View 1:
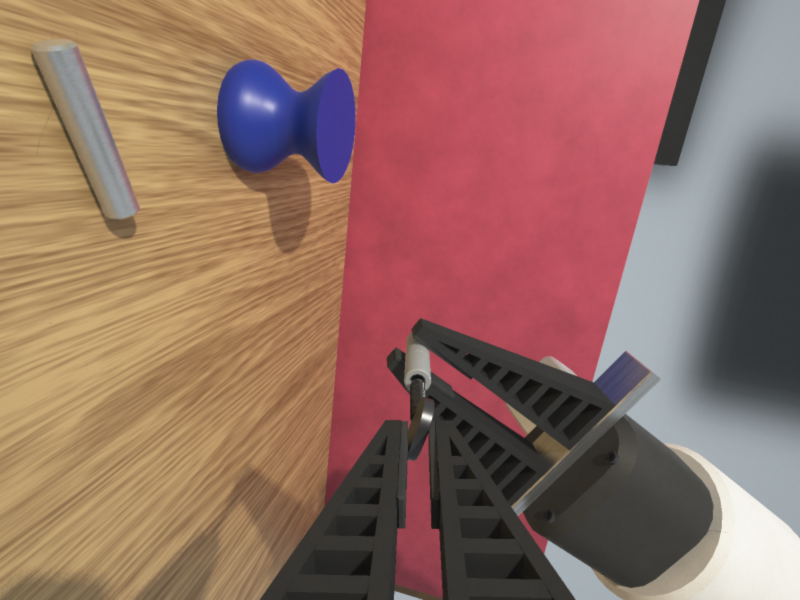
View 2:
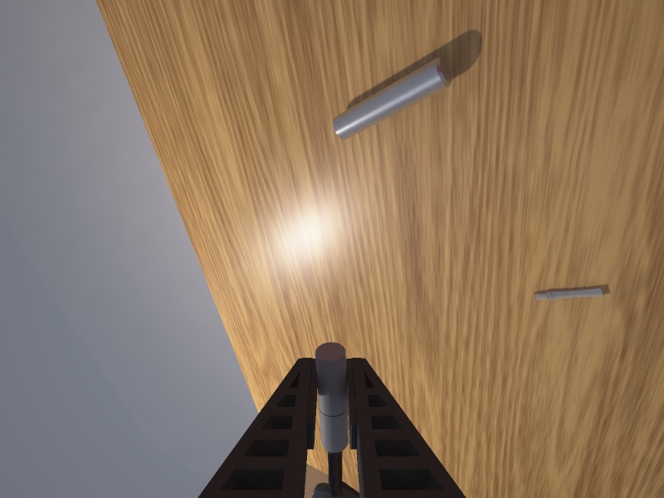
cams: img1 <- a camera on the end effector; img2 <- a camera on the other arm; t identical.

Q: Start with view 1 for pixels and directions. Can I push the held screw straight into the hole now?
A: Yes. It's lined up and straight, so push it straight in.
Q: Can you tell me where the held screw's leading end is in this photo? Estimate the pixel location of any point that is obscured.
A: [417, 385]
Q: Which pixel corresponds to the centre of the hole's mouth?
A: [417, 381]
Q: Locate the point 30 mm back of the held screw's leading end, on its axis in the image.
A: [418, 436]
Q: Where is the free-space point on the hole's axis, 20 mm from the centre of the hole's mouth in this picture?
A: [417, 413]
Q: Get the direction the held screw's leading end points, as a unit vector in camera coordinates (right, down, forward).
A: [0.02, -0.27, 0.96]
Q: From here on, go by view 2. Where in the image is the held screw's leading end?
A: [335, 448]
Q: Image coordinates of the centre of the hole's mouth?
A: [334, 441]
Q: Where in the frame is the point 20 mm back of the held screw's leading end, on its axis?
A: [335, 489]
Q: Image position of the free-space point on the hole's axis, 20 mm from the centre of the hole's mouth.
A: [337, 484]
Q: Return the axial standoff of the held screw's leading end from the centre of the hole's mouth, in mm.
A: 3.0 mm
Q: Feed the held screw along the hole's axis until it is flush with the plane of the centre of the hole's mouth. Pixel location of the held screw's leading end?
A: [334, 441]
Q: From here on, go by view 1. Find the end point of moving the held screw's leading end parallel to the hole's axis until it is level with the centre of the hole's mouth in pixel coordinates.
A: [417, 381]
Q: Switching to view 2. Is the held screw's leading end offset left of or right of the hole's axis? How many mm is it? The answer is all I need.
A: left, 0.1 mm
